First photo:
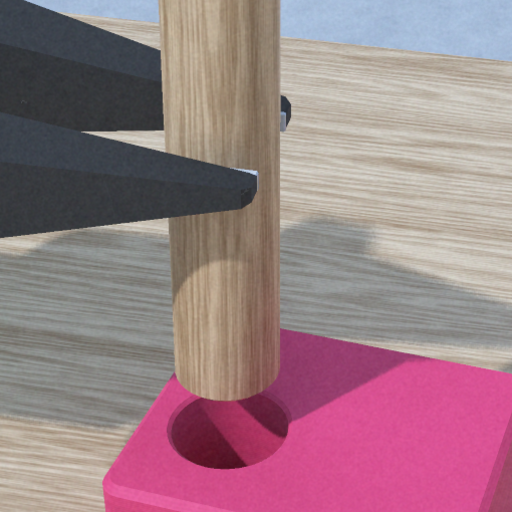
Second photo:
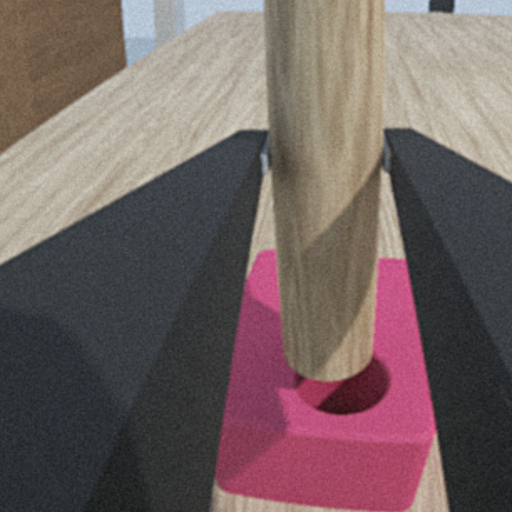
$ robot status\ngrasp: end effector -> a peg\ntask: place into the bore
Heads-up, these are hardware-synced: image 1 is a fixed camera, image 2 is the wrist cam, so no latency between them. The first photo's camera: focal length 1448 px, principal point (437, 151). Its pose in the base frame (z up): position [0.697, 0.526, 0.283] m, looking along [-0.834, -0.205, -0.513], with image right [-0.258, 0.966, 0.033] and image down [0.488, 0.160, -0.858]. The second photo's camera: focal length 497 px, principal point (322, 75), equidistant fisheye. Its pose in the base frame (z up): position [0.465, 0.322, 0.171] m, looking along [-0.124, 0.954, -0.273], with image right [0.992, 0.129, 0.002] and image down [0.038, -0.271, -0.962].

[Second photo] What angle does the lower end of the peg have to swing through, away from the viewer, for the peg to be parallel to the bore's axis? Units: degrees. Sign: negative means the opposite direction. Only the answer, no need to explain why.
+1

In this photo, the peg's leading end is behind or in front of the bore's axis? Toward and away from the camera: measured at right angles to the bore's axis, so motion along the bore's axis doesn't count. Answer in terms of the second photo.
In front

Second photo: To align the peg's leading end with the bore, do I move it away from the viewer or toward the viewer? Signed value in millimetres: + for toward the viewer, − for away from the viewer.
-1
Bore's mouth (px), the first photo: (229, 425)
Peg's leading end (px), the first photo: (227, 373)
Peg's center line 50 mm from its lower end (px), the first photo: (223, 191)
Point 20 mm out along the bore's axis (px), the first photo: (226, 358)
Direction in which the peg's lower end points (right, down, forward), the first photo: [-0.06, 0.86, 0.50]
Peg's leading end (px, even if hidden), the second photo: (327, 353)
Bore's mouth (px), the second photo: (341, 377)
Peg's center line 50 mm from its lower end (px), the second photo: (326, 200)
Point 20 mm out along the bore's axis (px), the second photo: (343, 332)
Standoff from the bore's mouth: 12 mm
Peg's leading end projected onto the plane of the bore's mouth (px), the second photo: (327, 379)
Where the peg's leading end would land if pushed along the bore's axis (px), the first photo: (230, 413)

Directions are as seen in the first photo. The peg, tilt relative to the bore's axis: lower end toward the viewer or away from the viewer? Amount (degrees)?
0°
